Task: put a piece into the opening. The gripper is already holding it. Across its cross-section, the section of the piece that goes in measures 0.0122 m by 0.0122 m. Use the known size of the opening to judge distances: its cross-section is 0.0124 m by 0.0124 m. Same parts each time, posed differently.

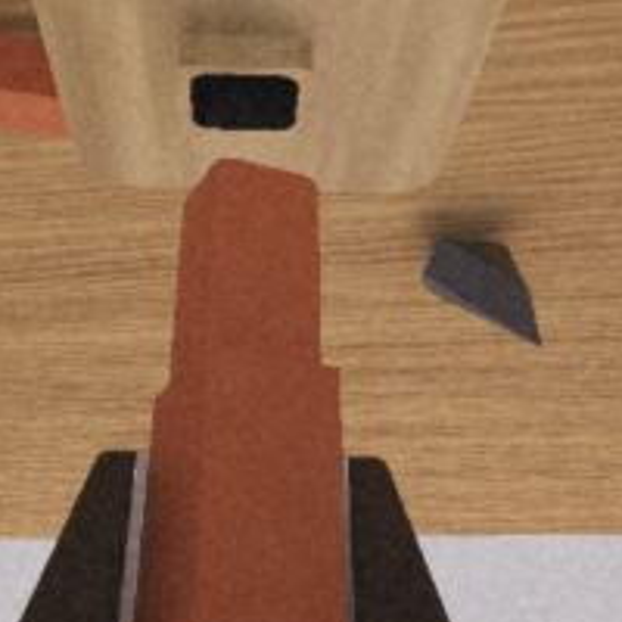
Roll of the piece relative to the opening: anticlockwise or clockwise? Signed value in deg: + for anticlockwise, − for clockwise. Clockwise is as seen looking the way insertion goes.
-22
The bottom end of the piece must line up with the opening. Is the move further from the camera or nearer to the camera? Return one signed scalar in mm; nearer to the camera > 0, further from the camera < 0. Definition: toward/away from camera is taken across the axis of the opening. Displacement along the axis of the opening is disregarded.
-1.1
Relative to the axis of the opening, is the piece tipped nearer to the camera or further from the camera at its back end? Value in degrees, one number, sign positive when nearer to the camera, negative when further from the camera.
4
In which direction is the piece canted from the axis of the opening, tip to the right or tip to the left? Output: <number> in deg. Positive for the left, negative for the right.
0
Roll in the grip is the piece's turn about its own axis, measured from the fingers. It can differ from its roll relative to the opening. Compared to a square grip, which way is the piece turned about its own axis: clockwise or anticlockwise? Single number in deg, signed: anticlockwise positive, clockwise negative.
-22
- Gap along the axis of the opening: 11.9 mm

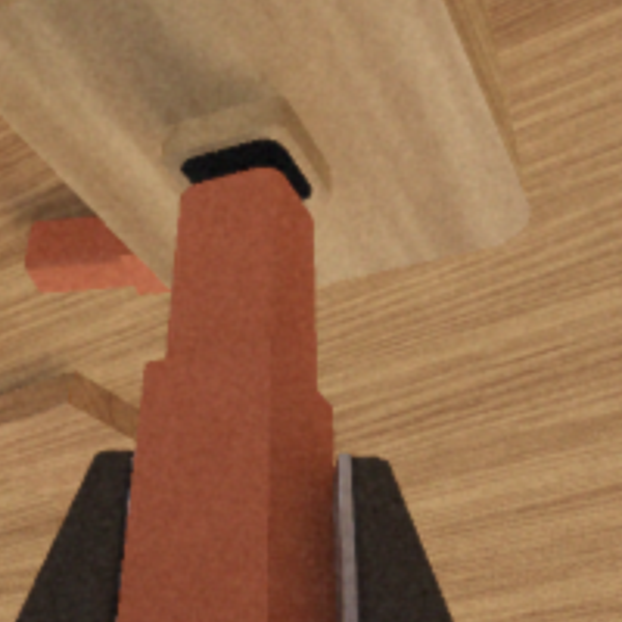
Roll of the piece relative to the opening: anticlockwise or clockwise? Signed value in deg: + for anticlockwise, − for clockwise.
0
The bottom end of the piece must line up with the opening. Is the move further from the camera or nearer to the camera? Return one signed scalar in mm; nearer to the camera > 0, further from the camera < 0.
0.0
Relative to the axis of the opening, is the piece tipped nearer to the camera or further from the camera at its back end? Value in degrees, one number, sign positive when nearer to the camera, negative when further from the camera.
0
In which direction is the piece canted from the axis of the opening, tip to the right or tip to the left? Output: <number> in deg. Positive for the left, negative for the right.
0
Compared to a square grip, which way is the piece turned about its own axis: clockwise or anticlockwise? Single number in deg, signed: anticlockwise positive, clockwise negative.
26
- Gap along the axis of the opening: 3.6 mm

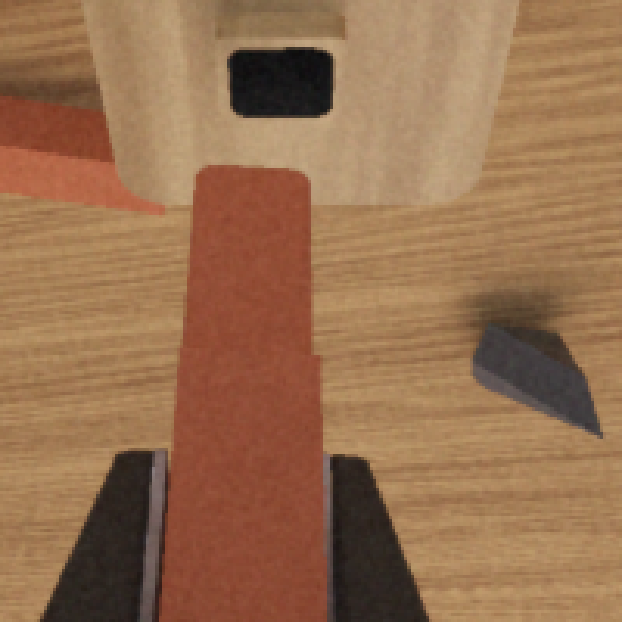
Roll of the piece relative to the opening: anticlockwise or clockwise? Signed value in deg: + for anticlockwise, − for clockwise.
-7
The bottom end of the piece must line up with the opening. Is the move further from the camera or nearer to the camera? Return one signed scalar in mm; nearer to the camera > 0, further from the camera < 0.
1.2
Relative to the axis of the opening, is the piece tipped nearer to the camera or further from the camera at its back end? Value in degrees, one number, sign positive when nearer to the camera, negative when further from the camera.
-4
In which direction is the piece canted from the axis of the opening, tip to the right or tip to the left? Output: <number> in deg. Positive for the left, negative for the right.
0
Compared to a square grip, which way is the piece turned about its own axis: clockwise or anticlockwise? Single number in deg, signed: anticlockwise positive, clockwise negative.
-4
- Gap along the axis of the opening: 15.4 mm

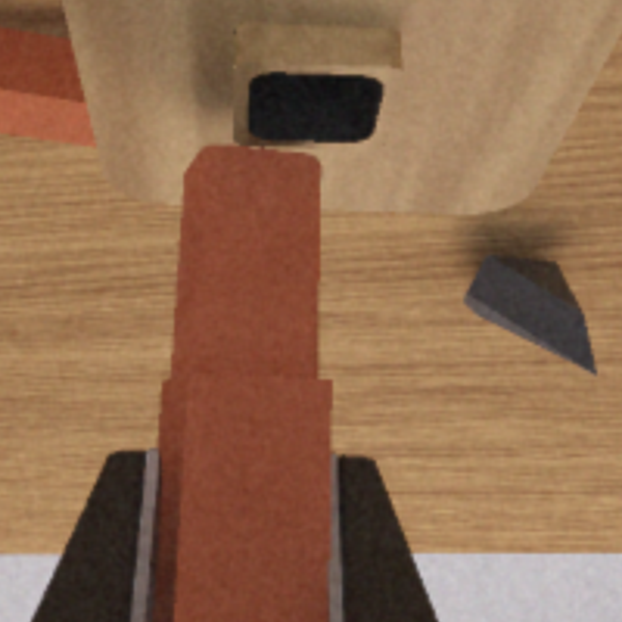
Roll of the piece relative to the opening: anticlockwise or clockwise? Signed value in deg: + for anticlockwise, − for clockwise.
-13
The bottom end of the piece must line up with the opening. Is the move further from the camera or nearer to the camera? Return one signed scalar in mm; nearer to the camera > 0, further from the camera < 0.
8.2
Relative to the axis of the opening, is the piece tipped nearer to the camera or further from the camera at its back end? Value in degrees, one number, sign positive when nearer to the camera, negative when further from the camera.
-12
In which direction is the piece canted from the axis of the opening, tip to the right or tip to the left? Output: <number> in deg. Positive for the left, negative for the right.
-1
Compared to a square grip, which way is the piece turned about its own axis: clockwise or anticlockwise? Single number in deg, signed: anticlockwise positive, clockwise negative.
-13
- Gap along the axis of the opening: 1.5 mm

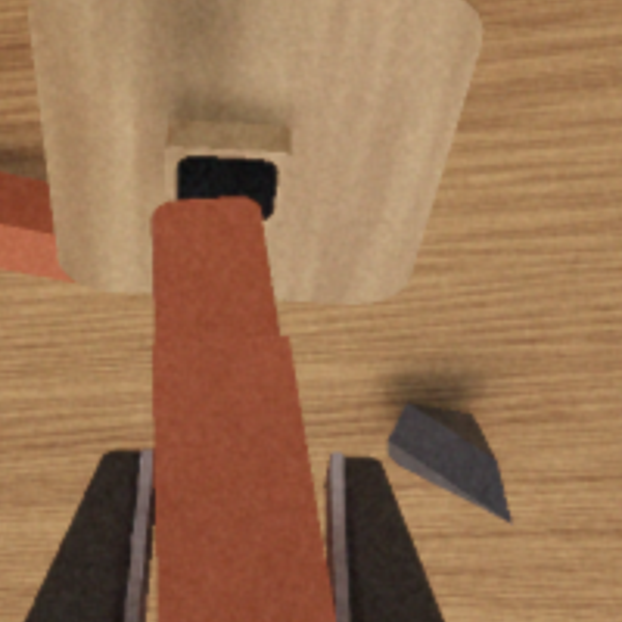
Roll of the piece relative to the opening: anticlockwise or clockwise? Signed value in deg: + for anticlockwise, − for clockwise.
2
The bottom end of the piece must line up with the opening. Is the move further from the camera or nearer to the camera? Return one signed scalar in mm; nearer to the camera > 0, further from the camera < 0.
-3.4
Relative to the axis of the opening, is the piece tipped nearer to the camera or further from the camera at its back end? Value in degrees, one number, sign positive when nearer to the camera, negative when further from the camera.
9
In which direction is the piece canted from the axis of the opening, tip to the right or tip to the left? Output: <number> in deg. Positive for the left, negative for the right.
6
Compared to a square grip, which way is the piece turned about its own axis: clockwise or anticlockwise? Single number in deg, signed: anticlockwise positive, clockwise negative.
0
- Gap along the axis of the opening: 9.6 mm

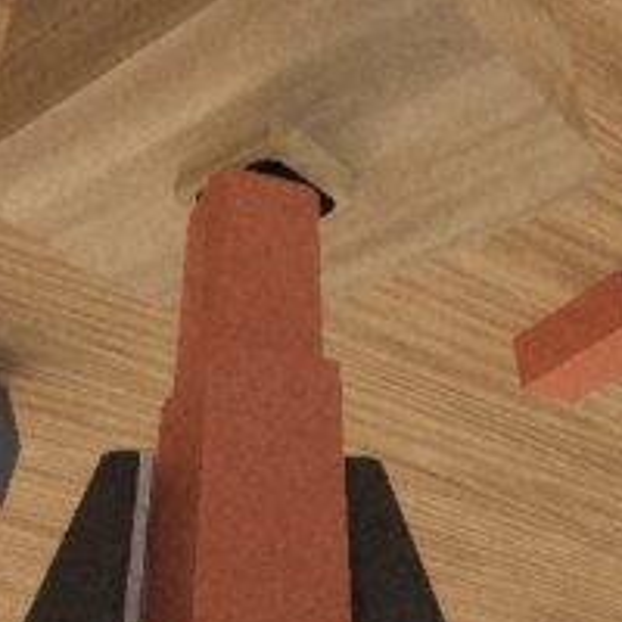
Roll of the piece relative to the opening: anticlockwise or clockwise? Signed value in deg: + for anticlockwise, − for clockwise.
28
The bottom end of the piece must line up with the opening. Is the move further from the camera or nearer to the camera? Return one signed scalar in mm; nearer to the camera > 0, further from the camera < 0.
-0.2
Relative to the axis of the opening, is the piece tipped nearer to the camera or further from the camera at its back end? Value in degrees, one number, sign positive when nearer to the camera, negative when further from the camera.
0
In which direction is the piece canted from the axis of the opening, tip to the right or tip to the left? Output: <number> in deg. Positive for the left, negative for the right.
0
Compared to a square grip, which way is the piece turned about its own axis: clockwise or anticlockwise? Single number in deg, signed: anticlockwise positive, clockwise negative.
-19
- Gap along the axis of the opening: 0.6 mm

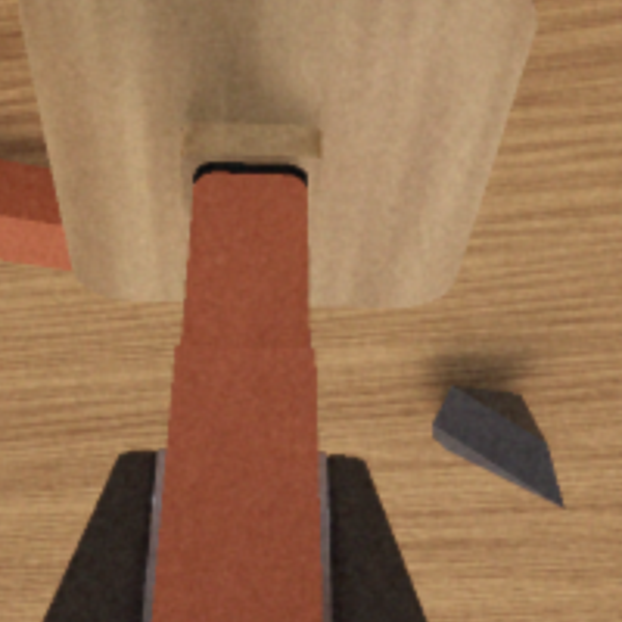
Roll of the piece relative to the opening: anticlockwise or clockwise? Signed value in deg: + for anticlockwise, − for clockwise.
0
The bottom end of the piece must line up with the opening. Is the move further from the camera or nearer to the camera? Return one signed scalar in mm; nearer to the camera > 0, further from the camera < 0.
0.0
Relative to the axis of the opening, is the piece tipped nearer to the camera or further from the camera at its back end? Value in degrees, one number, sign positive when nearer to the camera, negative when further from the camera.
0
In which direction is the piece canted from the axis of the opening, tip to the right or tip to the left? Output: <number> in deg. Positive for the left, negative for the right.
0
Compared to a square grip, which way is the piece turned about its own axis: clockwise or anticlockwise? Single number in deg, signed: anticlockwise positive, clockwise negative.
0
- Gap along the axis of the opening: 1.2 mm

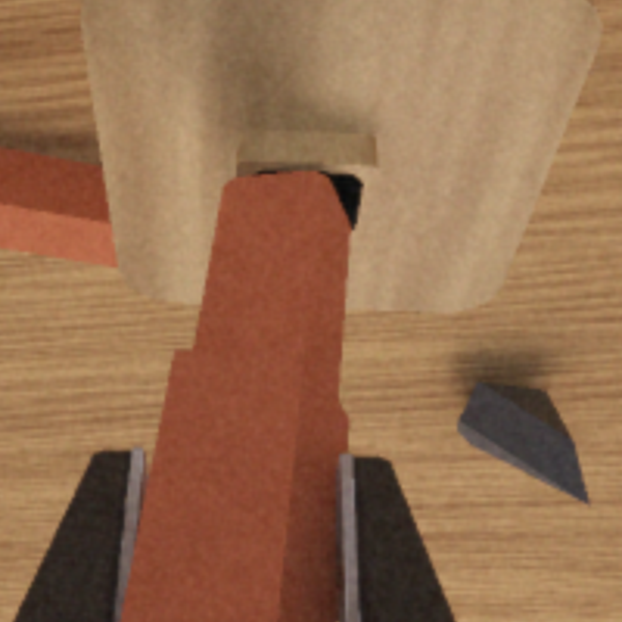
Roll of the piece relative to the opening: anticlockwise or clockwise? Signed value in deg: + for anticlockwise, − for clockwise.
20
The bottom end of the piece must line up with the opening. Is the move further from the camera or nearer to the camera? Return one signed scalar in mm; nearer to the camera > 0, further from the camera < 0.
-0.9
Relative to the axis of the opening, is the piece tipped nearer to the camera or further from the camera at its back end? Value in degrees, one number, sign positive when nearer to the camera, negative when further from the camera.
0
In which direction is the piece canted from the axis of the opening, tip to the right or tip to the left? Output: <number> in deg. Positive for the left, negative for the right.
-5
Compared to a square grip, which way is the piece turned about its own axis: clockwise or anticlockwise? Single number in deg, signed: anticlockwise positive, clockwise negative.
20
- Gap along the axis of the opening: 0.8 mm
